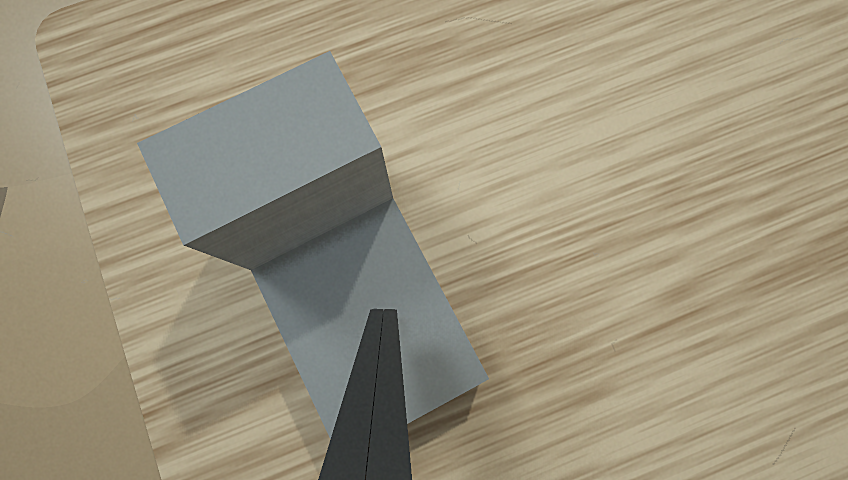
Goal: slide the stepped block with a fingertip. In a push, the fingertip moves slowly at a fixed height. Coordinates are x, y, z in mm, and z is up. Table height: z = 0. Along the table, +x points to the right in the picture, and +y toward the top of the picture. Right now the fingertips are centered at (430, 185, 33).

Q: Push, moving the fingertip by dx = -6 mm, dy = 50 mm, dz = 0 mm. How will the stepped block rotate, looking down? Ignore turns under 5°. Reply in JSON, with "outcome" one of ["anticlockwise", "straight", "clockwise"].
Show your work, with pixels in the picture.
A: The push goes from (384, 317) to (364, 126).
In the picture, it goes mostly up.
The center of mass is at (326, 243). Projected to the push's height, it's at (317, 235).
The push's line passes right of the center of mass.
Pushing up, right of the center of mass, turns it counterclockwise.
Answer: {"outcome": "anticlockwise"}
